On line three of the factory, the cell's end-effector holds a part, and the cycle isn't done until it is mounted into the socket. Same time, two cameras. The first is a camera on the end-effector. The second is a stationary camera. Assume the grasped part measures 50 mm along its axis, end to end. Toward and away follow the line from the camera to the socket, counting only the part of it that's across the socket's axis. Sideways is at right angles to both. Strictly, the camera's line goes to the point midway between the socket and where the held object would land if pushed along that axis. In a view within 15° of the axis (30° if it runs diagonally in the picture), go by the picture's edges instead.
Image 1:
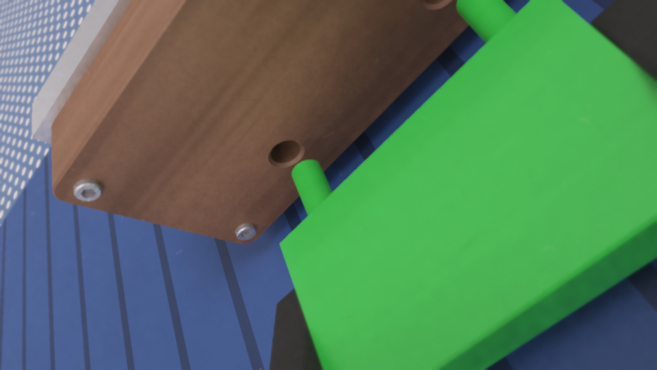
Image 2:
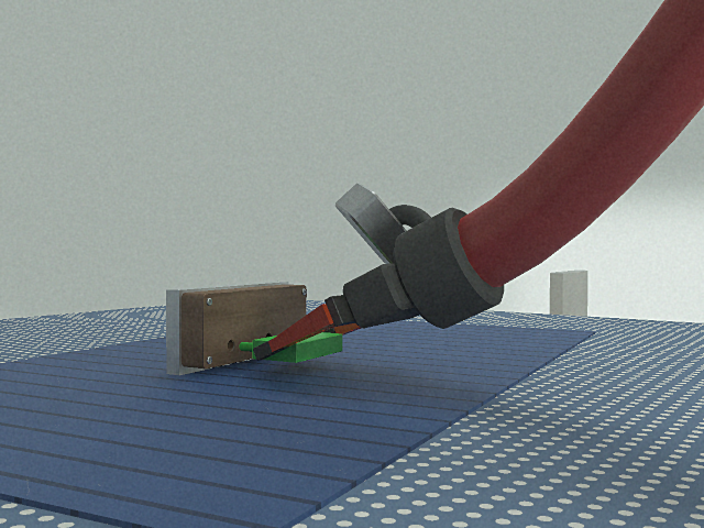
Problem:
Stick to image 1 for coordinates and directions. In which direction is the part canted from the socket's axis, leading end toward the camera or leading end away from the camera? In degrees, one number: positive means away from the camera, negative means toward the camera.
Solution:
0
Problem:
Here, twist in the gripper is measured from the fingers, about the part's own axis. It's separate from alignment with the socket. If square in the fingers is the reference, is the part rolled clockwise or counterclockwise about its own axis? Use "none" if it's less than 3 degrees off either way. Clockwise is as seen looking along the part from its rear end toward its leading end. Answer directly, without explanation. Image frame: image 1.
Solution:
none
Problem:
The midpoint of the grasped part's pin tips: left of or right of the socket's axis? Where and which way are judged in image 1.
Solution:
right
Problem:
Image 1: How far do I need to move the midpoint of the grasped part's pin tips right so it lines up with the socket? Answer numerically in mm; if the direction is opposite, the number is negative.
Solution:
-2.6
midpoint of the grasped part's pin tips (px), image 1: (380, 91)
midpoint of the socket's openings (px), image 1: (356, 78)
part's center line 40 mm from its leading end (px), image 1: (490, 263)
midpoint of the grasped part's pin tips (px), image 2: (260, 342)
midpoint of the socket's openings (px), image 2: (250, 341)
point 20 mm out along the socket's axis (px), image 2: (274, 343)
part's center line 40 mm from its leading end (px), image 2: (308, 346)
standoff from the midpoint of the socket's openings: 6.8 mm
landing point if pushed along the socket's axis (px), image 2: (252, 342)
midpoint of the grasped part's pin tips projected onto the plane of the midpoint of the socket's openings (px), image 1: (367, 69)
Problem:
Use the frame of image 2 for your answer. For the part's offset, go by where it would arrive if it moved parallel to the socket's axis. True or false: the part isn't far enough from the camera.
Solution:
False
